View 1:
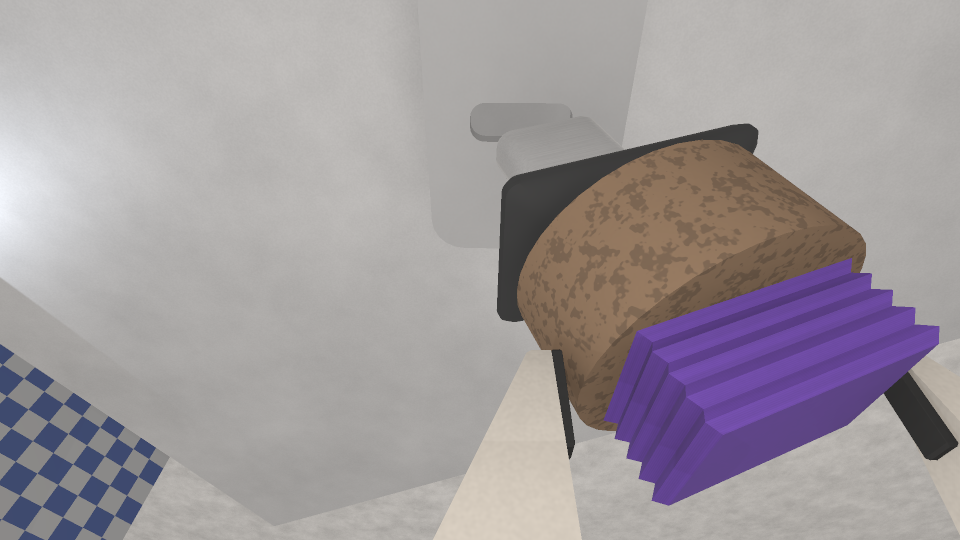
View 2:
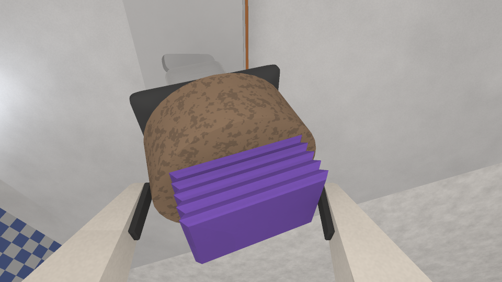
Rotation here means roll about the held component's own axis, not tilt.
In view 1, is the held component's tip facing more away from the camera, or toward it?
away

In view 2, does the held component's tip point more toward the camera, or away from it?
away
